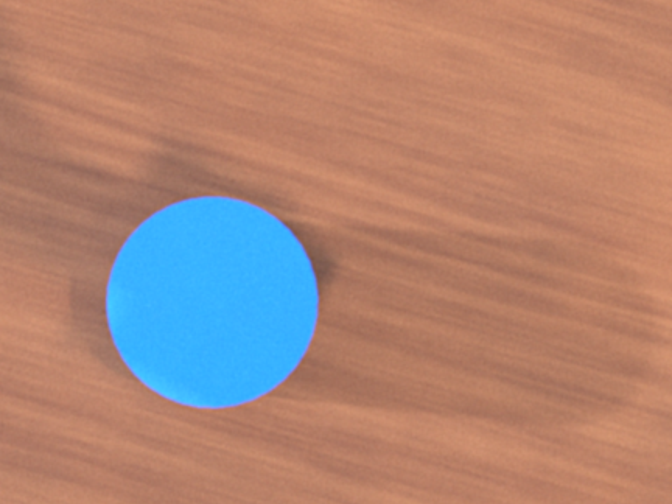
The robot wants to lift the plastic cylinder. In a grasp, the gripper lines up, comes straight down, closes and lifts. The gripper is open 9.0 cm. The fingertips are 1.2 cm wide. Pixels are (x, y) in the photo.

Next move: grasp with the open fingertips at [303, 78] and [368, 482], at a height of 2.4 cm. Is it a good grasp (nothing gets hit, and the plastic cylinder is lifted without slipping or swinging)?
No
